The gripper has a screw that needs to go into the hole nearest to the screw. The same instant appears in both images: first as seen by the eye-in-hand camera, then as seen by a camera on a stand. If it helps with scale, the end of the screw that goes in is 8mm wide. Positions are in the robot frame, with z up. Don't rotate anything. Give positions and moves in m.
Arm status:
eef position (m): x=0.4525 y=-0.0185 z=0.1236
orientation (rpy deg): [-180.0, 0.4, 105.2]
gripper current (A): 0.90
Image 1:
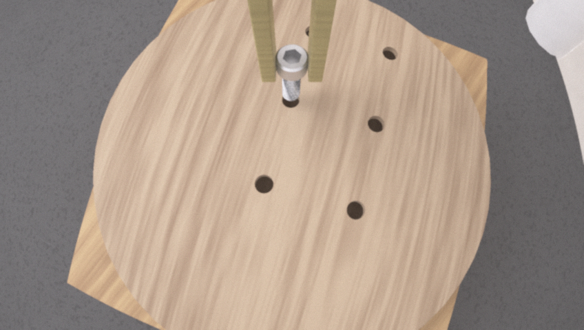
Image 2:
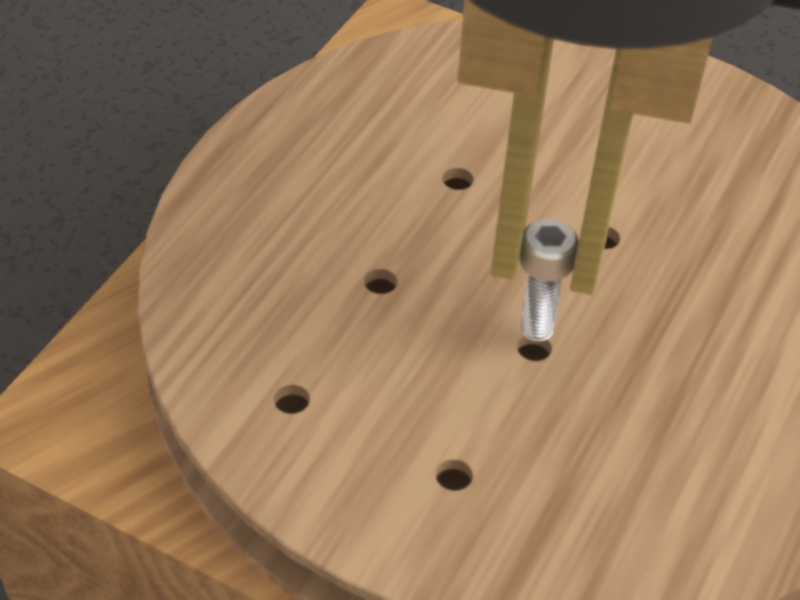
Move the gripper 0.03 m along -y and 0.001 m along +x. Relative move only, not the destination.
x=0.0010 y=-0.0300 z=0.0000
